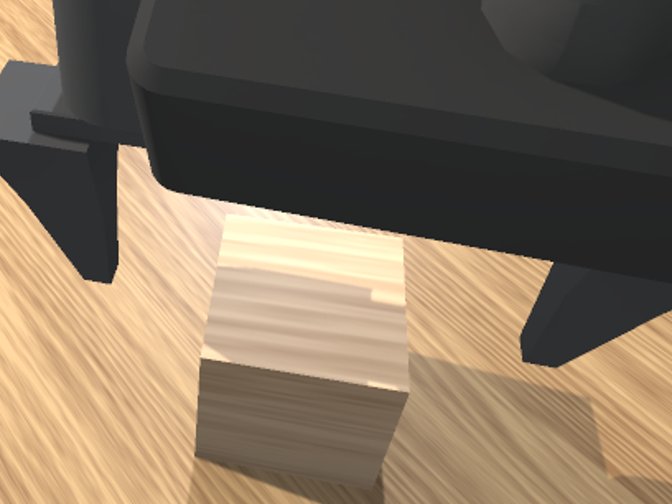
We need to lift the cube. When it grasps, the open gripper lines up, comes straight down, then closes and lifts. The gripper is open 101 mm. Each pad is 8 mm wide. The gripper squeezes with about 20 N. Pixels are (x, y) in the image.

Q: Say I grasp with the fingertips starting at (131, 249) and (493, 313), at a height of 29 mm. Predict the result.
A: It's held firmly, and lifts cleanly.
